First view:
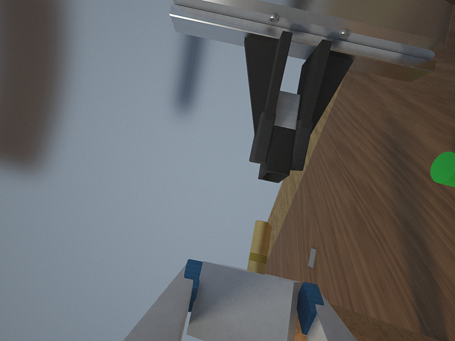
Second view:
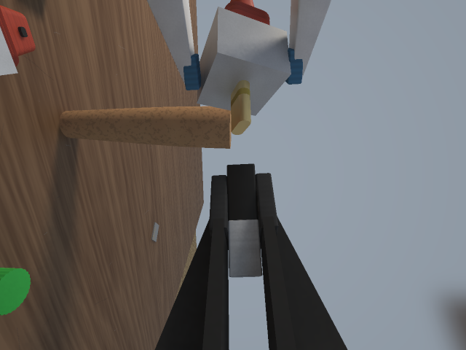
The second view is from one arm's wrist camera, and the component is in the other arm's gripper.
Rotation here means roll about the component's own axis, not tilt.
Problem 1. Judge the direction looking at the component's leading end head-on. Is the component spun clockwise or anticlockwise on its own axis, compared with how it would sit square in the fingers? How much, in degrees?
clockwise, 24°
